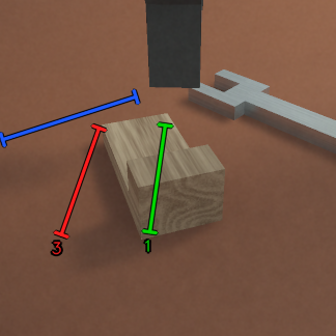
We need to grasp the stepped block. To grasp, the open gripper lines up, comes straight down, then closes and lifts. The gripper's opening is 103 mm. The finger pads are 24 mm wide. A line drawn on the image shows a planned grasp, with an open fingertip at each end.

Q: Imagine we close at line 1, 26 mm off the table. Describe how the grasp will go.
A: It's held firmly, and lifts cleanly.
